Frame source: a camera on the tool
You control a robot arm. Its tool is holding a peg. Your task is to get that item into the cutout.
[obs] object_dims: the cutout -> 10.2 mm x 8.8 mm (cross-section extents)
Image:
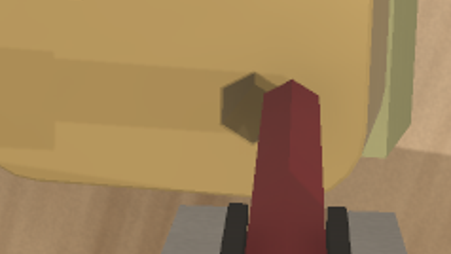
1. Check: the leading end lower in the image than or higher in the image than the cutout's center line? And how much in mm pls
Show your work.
Leading end at (291, 110), cutout at (252, 108)
Gap along the axis ≈ 2.2 mm
Pushed straight in, it lands at (293, 106)
Its miss has a component of 3.0 px up in the image
Scale that way ≈ 6.98 px/mm
Offset = 3.0 / 6.98 = 0.4 mm
Final answer: higher, 0.4 mm
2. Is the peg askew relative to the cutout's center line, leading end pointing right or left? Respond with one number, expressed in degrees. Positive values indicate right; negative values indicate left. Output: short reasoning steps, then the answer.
Leading end at (291, 110)
50 mm back along its center line: (287, 219)
If it were straight, that would be at (220, 217)
The difference has a component of 65.8 px right
At about 9.33 px/mm, that's 65.8 / 9.33 = 7.1 mm
Its rear end leans asin(7.1 / 50) = 8° that way, so its leading end points left
Final answer: -8
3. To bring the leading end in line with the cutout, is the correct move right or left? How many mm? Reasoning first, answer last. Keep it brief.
Leading end at (291, 110), cutout at (252, 108)
Gap along the axis ≈ 2.2 mm
Pushed straight in, it lands at (293, 106)
Its miss has a component of 40.5 px right
Scale that way ≈ 7.08 px/mm
Offset = 40.5 / 7.08 = 5.7 mm
Final answer: left, 5.7 mm
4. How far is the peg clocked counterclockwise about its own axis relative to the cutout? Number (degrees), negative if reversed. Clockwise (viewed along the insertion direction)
0
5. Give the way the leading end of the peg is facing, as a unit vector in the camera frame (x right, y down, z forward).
[-0.04, -0.27, 0.96]
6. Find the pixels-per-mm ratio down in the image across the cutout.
7.0
